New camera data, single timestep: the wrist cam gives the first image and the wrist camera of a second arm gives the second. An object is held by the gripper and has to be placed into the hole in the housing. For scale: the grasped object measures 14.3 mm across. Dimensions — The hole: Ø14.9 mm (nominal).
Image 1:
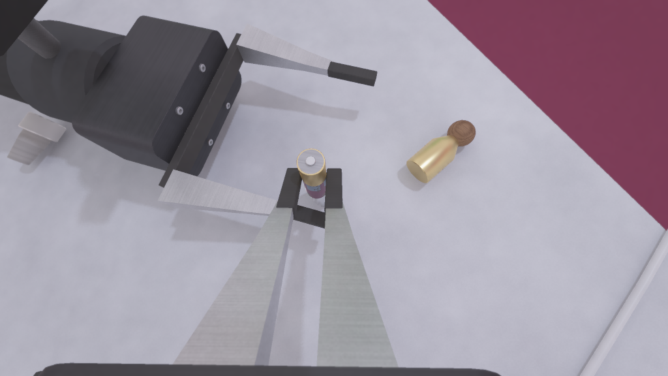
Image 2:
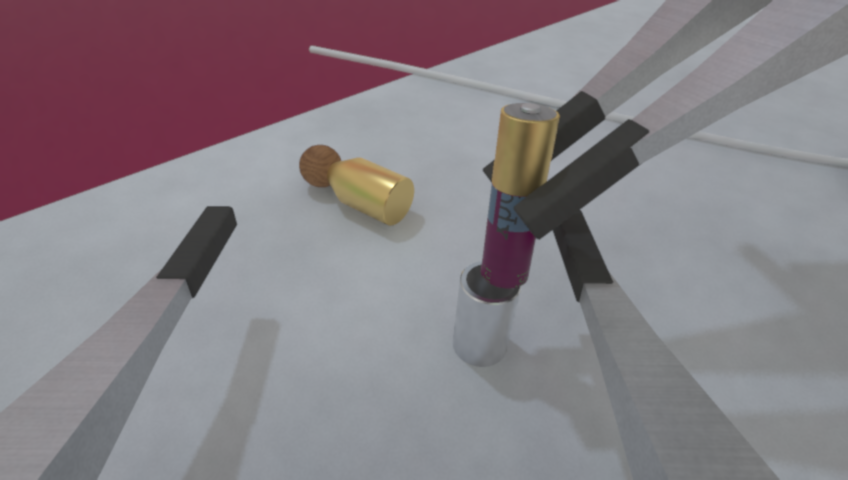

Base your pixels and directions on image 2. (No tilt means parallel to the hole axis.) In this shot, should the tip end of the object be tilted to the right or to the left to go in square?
It should be tilted to the left.

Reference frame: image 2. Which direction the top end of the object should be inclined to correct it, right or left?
It should be inclined to the right.

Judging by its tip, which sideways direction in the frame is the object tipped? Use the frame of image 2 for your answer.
Right

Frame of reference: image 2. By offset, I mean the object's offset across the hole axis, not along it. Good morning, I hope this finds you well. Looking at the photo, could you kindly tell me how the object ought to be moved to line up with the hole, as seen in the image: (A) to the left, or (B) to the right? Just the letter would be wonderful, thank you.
A

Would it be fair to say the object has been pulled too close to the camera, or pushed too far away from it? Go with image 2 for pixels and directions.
pushed

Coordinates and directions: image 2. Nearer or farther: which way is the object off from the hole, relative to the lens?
Farther

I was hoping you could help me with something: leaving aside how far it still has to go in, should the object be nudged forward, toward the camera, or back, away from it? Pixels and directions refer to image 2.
forward

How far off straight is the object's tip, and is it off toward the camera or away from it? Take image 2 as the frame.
8°, toward the camera

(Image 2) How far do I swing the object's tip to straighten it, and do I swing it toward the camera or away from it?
8°, away from the camera
